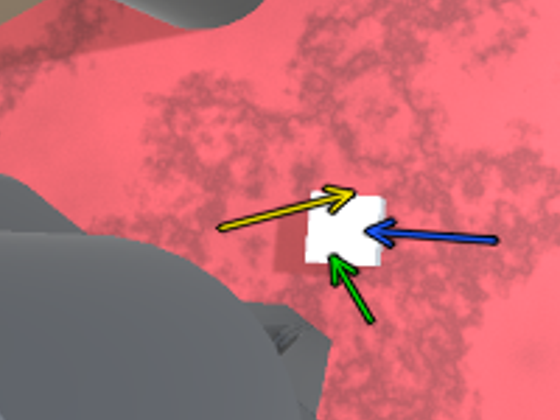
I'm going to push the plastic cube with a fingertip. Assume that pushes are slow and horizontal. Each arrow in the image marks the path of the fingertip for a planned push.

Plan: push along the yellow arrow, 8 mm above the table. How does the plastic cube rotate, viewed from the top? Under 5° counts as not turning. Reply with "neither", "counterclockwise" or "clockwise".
clockwise
